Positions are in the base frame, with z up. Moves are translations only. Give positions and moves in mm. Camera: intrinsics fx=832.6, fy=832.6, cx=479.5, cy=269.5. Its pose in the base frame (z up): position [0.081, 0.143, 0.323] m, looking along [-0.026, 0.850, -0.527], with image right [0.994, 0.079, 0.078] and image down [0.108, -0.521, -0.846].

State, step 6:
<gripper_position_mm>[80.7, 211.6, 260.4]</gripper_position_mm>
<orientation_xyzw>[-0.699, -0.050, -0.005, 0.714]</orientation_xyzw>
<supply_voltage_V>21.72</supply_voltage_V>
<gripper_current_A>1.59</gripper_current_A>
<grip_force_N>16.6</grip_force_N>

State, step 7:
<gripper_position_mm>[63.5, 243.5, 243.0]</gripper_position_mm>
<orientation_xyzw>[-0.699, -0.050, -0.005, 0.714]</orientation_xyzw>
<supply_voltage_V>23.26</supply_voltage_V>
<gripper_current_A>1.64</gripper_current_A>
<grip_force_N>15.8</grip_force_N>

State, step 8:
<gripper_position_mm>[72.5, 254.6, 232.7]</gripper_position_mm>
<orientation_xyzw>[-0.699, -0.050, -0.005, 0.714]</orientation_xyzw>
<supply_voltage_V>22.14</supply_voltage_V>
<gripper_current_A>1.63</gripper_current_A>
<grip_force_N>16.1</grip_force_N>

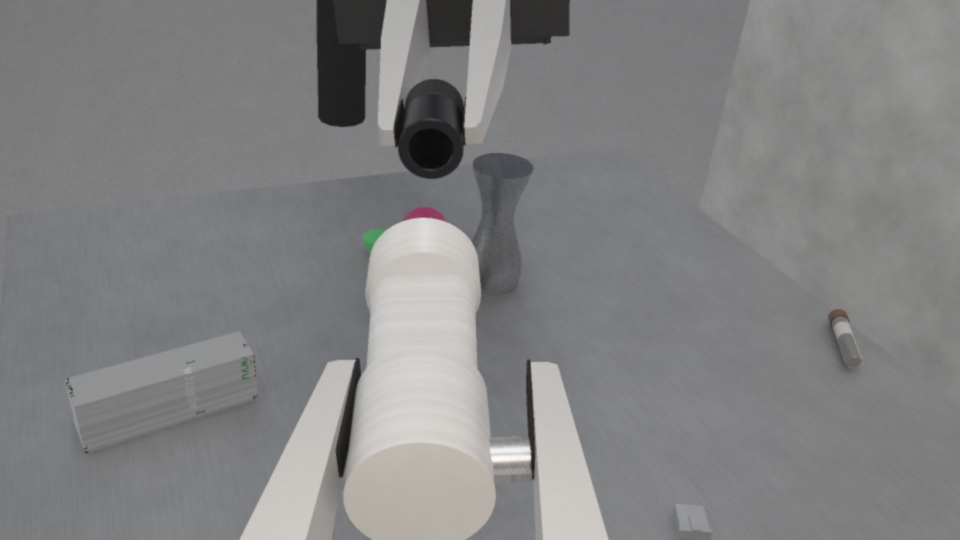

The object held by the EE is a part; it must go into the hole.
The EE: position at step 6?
[80.7, 211.6, 260.4]
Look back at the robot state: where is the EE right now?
[72.5, 254.6, 232.7]
